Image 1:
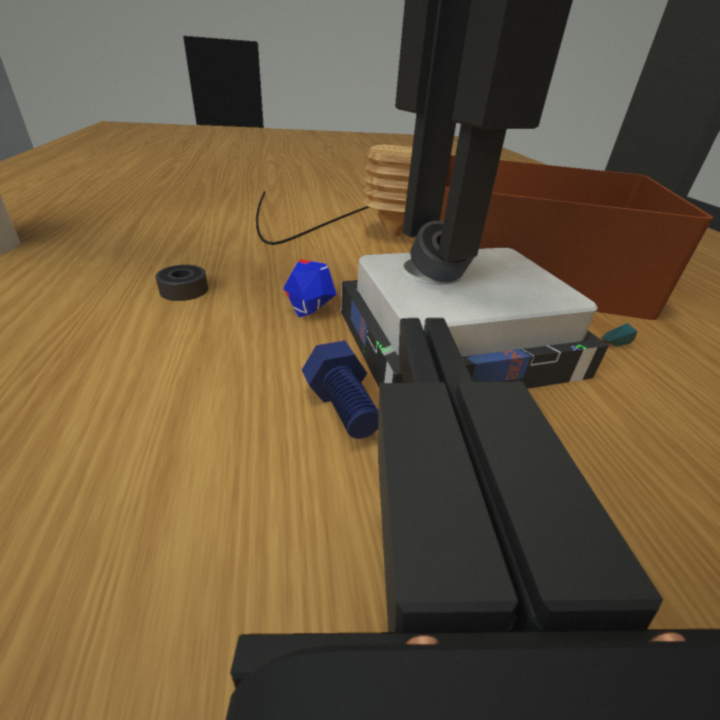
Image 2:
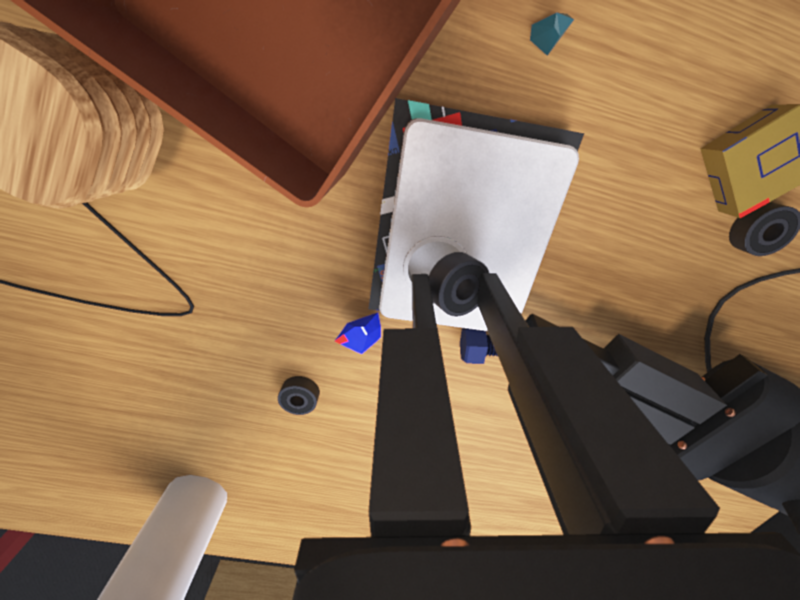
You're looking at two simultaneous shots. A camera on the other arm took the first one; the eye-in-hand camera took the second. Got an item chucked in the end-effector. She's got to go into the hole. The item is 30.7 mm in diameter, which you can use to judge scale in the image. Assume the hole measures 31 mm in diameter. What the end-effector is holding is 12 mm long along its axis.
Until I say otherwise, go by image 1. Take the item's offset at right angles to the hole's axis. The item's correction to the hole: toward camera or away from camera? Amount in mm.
Away from camera, 7.4 mm.

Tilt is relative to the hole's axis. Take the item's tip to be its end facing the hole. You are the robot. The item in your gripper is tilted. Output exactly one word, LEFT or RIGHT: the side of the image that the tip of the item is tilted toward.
LEFT

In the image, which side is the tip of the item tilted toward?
Left

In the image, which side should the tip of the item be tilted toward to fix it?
Right

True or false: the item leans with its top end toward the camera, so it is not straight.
True

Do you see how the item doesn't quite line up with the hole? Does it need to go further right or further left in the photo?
It needs to go further left.

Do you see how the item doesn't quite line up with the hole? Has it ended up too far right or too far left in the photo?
It's ended up too far right.
